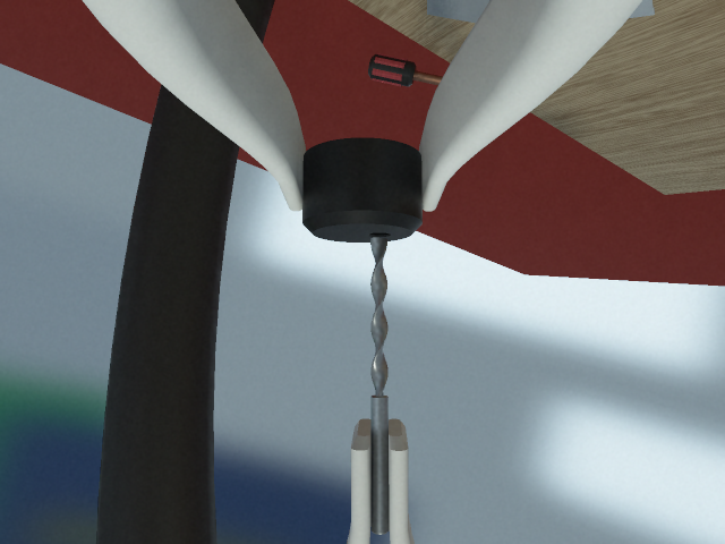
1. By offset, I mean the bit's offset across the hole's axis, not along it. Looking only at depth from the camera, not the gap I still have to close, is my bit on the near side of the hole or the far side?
It's on the near side.
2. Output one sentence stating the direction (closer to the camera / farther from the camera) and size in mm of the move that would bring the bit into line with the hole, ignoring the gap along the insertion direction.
Move it 2.6 mm farther from the camera.
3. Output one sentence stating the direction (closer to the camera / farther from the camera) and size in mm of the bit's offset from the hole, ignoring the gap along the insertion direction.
The bit is 2.6 mm closer to the camera.
